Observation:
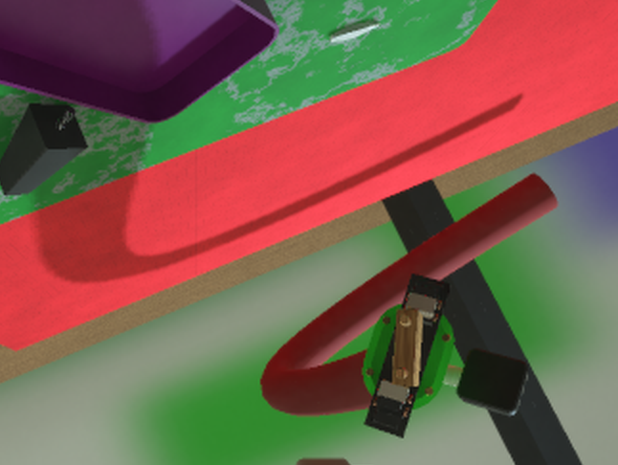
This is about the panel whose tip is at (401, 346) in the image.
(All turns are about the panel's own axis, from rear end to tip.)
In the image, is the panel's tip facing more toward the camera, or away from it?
toward
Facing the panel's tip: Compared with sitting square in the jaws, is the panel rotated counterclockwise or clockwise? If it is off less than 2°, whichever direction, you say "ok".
counterclockwise
